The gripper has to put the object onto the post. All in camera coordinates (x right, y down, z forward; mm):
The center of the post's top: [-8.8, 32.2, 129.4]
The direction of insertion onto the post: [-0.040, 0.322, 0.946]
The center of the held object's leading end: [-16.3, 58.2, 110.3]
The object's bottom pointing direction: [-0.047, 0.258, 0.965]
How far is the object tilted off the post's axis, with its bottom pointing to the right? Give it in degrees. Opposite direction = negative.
0

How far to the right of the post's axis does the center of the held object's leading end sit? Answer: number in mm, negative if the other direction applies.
-7.9

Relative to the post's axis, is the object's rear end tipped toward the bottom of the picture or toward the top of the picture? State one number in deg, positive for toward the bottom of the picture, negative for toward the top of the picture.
+4

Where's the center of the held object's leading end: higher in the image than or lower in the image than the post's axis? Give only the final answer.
lower
